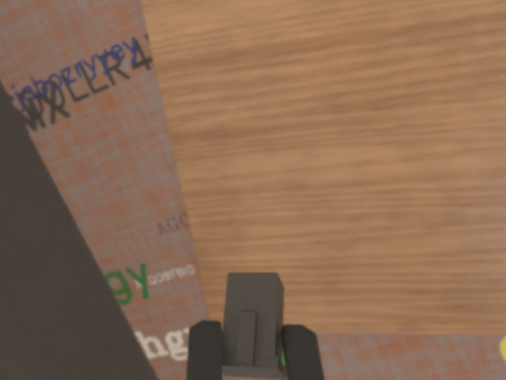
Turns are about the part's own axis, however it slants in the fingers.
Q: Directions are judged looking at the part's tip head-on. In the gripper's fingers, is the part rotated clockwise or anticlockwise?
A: Clockwise
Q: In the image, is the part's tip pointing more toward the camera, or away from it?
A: Away
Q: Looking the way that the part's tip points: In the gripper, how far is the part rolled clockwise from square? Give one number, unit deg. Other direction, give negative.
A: -19
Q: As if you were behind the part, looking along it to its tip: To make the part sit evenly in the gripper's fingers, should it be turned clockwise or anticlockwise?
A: Clockwise
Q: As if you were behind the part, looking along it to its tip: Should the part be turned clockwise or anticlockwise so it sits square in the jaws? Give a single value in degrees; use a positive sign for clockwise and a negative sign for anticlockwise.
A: 19
